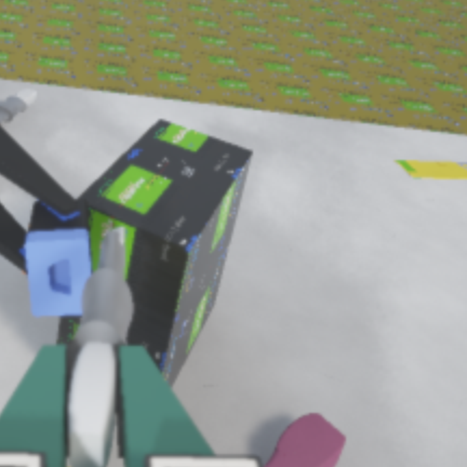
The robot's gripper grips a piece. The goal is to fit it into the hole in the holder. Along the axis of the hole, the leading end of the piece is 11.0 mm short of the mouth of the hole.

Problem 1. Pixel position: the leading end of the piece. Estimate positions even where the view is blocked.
[114, 243]
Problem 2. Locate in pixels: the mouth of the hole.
[59, 278]
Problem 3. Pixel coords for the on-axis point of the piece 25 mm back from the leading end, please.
[108, 293]
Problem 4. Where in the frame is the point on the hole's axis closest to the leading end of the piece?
[58, 298]
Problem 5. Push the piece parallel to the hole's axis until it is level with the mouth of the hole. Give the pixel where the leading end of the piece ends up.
[113, 226]
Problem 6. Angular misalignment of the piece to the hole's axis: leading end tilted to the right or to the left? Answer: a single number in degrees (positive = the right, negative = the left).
6.5
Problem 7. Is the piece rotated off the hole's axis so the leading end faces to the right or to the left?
right
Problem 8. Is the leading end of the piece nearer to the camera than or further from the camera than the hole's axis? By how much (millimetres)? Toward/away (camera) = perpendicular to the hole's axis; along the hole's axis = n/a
17.1 mm nearer
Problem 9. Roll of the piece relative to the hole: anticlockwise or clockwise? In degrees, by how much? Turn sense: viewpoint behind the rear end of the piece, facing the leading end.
3.1 degrees clockwise
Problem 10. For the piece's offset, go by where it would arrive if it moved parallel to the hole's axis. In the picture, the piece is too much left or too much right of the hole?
Too much right
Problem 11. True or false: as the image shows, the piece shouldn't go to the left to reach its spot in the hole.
False
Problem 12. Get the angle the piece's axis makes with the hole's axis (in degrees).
6.6
